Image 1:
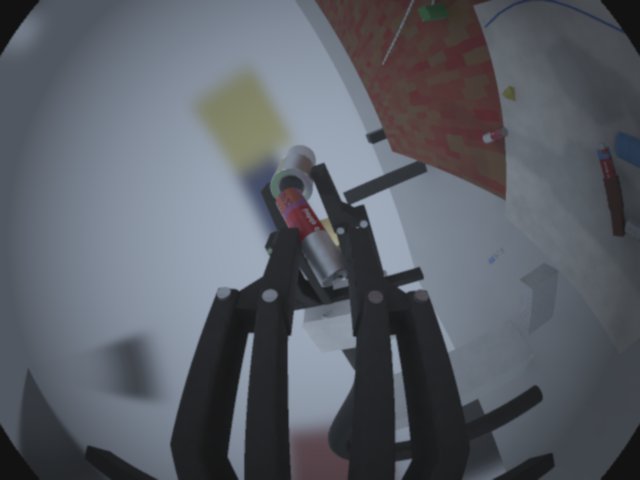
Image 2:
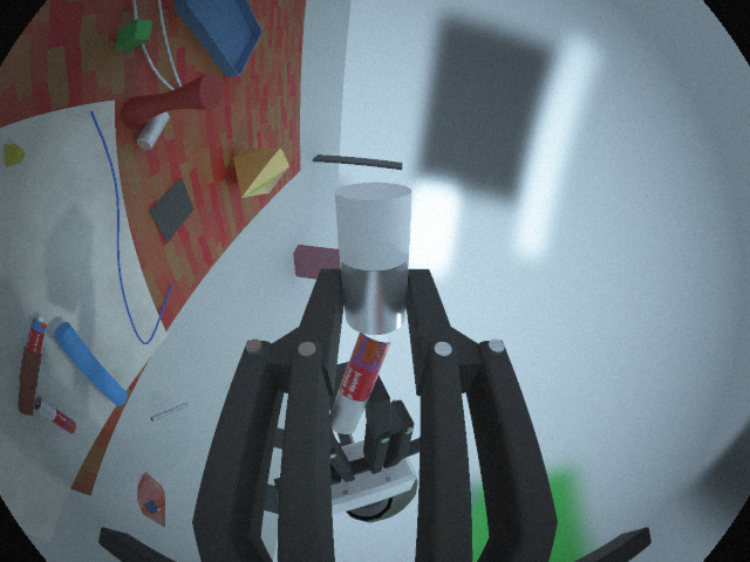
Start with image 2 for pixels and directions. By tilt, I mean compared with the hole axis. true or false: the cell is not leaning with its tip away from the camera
false

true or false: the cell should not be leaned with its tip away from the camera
true

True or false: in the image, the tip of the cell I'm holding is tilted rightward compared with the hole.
True

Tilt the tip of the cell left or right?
Left

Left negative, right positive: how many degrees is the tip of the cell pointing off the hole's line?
20°
